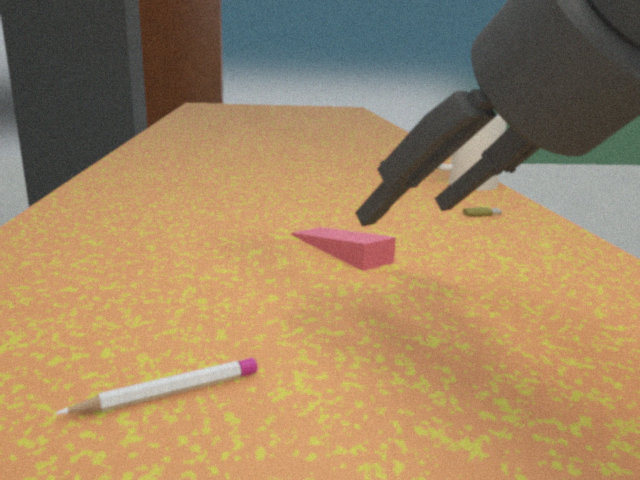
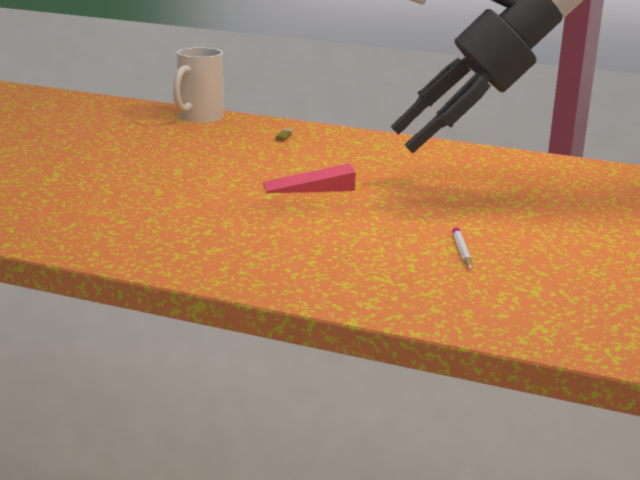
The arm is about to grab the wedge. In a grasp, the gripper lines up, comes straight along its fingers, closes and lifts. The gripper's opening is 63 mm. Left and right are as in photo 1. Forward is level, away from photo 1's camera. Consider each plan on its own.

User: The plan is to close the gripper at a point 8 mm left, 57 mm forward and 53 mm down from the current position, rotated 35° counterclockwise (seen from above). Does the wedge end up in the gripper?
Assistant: No.

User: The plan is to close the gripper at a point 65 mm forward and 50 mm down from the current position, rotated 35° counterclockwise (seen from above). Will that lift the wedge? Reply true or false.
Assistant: false

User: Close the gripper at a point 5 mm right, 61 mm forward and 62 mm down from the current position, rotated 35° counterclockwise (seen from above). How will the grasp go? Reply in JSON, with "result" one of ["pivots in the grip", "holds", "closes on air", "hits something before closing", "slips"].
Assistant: {"result": "hits something before closing"}

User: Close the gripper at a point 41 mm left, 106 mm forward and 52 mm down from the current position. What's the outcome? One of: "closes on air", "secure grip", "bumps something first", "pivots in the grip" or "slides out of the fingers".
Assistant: secure grip

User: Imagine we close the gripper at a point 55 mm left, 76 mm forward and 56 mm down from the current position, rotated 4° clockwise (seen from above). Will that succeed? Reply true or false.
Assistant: false

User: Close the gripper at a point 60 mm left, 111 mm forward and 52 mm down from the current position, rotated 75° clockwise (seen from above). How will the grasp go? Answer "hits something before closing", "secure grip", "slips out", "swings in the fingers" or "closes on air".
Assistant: hits something before closing

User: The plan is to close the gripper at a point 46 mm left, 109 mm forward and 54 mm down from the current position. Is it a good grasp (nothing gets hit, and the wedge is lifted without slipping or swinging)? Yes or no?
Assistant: Yes

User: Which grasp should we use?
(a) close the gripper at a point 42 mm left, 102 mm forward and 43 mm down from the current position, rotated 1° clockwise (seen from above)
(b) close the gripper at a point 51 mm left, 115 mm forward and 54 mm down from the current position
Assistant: (b)

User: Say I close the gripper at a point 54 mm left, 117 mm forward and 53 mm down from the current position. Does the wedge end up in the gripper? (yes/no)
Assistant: yes

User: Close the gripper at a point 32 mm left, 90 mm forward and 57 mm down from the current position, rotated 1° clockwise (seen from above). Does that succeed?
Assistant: Yes.
